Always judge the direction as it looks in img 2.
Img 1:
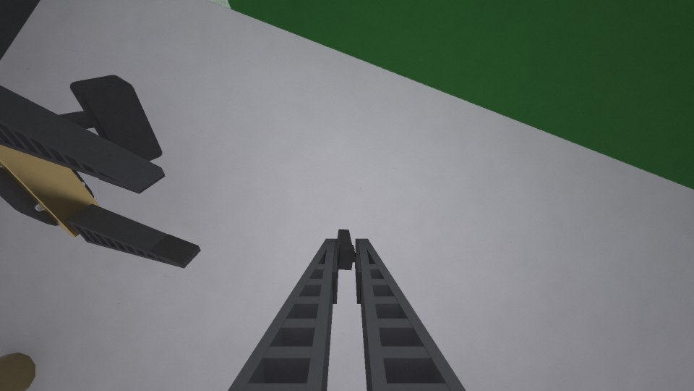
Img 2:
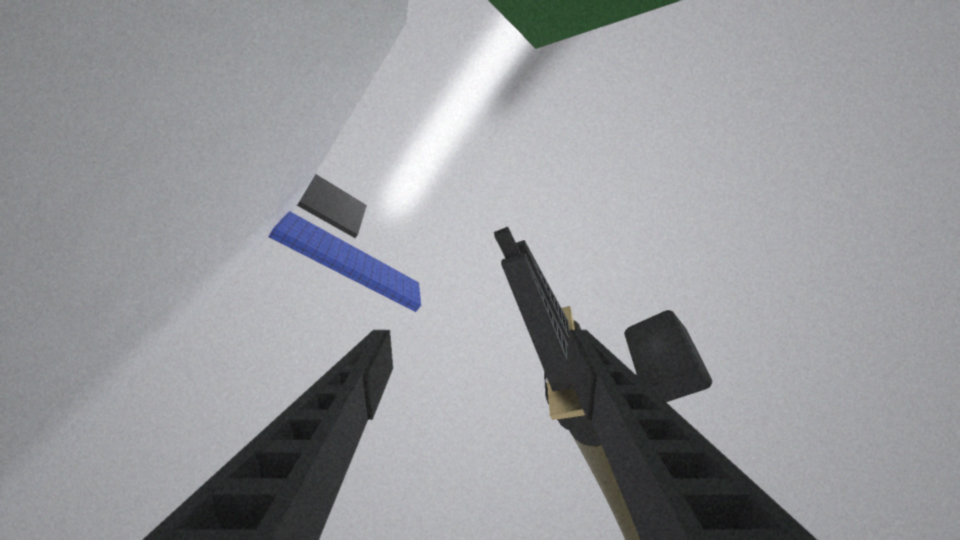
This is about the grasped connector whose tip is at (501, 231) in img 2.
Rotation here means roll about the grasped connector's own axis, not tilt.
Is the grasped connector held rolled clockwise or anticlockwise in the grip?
anticlockwise
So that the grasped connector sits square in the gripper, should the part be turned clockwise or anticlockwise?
clockwise
